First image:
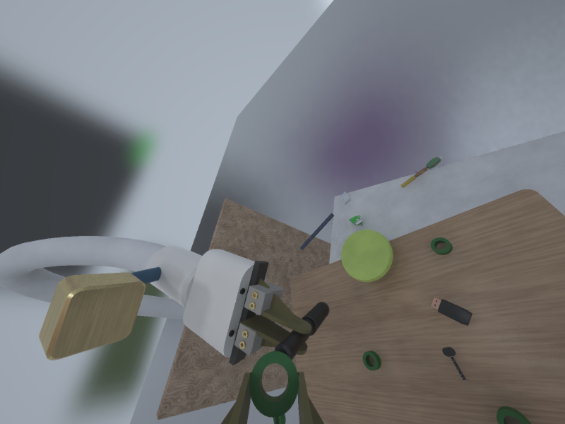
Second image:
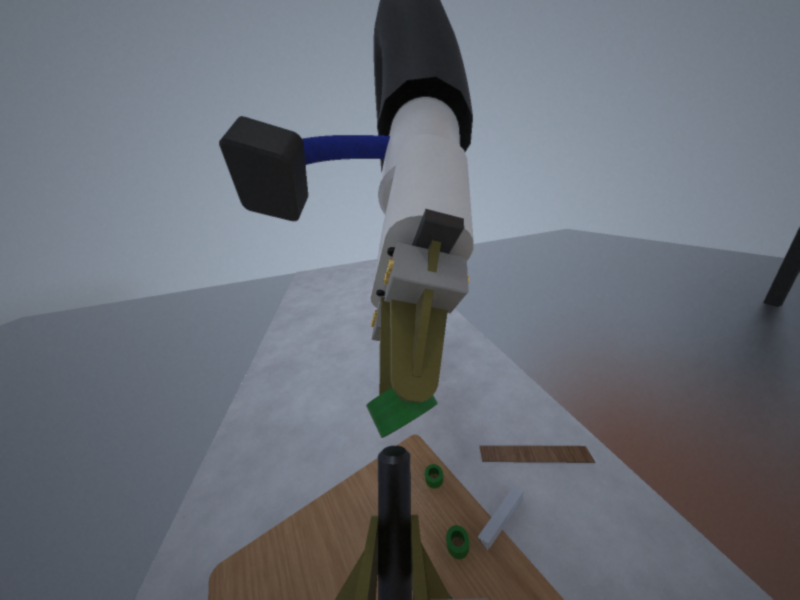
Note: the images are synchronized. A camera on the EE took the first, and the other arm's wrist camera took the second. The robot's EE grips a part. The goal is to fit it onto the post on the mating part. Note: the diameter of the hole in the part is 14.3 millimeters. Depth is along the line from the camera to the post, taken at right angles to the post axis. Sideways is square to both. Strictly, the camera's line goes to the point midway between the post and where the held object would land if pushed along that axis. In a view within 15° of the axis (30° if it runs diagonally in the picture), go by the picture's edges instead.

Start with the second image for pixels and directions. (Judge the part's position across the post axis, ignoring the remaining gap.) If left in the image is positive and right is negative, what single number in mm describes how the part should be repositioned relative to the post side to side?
+6 mm

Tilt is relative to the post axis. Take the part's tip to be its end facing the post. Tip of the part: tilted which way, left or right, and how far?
28° to the right

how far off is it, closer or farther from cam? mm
farther, 2 mm

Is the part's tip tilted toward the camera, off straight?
Yes.

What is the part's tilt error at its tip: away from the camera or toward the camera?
The tip is off by 18° toward the camera.
